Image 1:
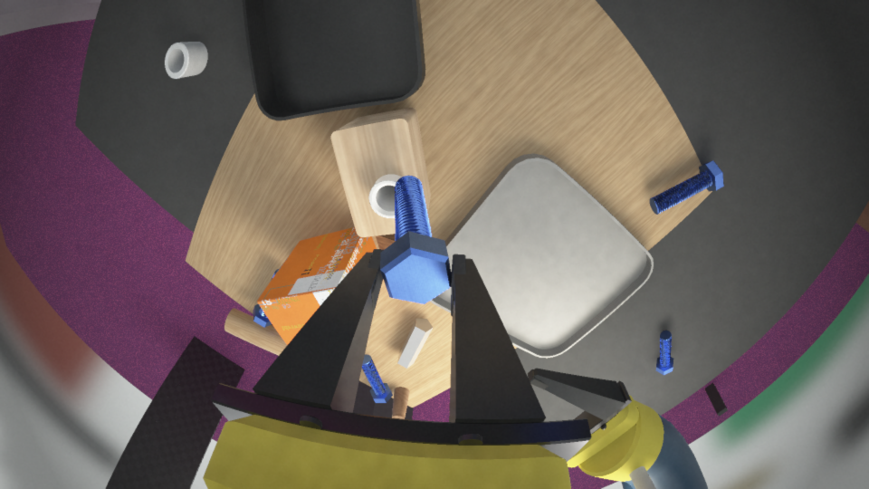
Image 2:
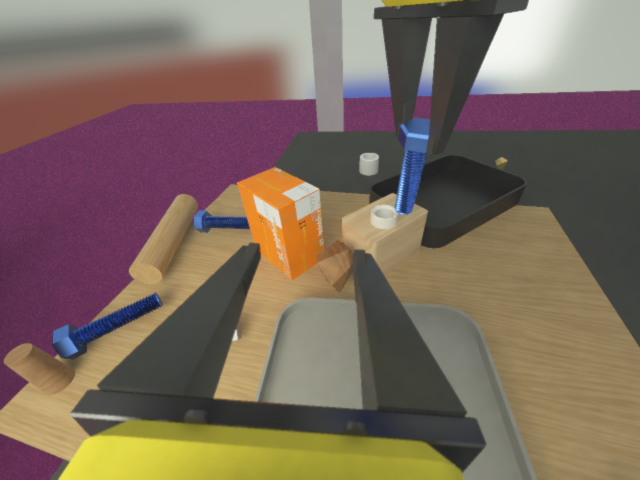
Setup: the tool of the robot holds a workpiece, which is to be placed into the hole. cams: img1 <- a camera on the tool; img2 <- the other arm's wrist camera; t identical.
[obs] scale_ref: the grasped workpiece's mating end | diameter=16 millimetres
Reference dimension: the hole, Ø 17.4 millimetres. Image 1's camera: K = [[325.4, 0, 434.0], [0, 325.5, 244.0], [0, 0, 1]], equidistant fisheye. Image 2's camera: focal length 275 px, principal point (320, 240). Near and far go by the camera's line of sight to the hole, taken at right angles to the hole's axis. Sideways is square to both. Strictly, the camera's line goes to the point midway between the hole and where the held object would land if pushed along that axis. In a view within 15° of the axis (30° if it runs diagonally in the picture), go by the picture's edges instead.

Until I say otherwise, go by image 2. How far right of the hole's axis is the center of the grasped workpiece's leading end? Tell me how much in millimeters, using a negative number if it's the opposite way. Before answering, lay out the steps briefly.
Leading end at (403, 209), hole at (384, 211)
Gap along the axis ≈ 6.3 mm
Pushed straight in, it lands at (402, 214)
Its miss has a component of 18.2 px right
Scale that way ≈ 1.12 px/mm
Offset = 18.2 / 1.12 = 16.2 mm
Answer: 16.2
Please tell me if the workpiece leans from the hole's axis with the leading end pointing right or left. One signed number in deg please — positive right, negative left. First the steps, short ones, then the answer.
Leading end at (403, 209)
50 mm back along its center line: (414, 161)
If it were straight, that would be at (411, 155)
The difference has a component of 2.9 px right
At about 1.35 px/mm, that's 2.9 / 1.35 = 2.1 mm
Its tail end leans asin(2.1 / 50) = 2° that way, so its leading end points left
Answer: -2
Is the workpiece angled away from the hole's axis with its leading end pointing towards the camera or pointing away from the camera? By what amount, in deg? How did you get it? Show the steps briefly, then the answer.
If it were straight, the workpiece would be seen about 57° from end-on
It's seen about 47° from end-on
Its tail end leans 57 - 47 = 10° towards the camera, so its leading end points away from the camera
Answer: away, 10 degrees
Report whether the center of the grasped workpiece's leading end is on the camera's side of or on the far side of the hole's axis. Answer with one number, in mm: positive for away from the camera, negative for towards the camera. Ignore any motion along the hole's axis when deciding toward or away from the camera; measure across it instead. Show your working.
Image 2: leading end at (403, 209), hole at (384, 211)
Image 1: leading end at (408, 187), hole at (389, 199)
Let g be the gap along the axis, d the offset away from image 2's camera, and s the offset to the right in image 2
s ≈ 16.3 mm
In image 2 it looks 3.6 mm out along the axis: 0.83 g + 0.56 d - 0.02 s = 3.6
In image 1 it looks 7.1 mm across the axis (right is positive): -0.95 d + 0.3 s = 7.1
Solving: g = 6.3 mm, d = -2.3 mm
Answer: -2.3
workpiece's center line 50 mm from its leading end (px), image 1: (413, 237)
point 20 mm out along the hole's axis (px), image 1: (383, 214)
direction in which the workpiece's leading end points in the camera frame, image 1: [-0.11, -0.58, 0.80]
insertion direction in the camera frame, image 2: [0.07, 0.77, 0.64]
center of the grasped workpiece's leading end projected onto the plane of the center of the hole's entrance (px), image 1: (409, 183)
